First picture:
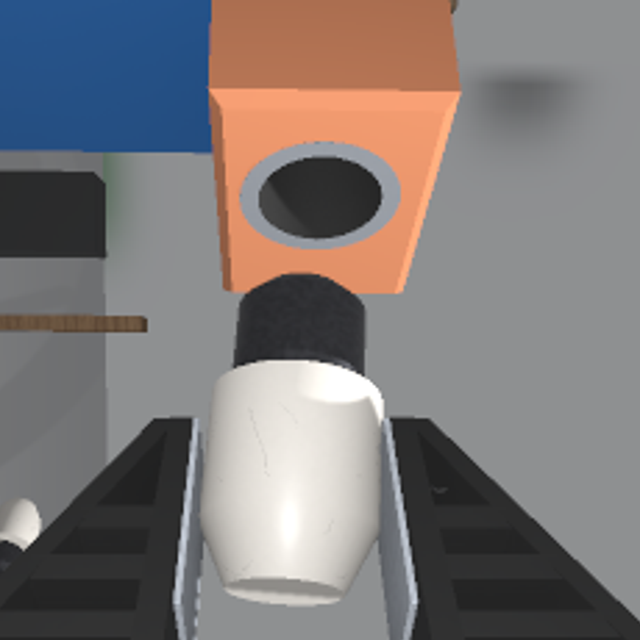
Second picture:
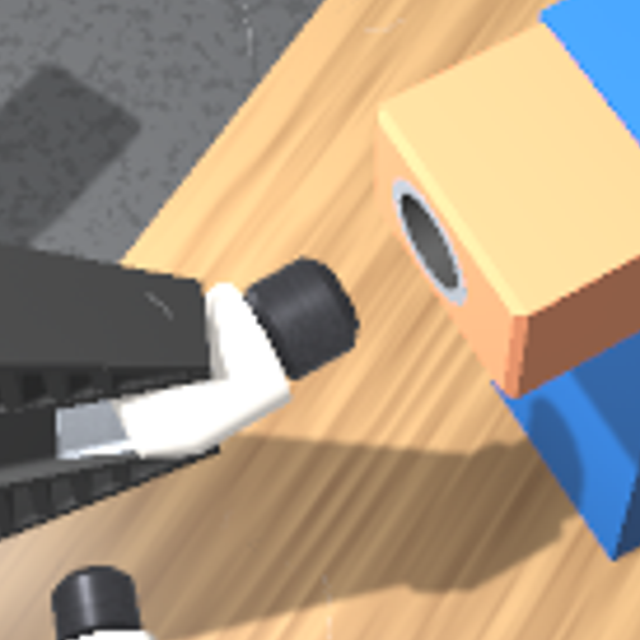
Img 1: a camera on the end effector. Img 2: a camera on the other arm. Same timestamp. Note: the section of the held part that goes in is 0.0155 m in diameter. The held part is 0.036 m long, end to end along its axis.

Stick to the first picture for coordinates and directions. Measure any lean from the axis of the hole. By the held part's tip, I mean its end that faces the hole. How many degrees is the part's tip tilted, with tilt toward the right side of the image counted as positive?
4°
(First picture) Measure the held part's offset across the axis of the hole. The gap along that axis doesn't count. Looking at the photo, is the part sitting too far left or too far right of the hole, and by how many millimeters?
Too far left, 2.4 mm
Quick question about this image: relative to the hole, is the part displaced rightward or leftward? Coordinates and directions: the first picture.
It's displaced leftward.
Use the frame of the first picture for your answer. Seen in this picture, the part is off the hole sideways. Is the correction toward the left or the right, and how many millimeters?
Toward the right, 2.4 mm
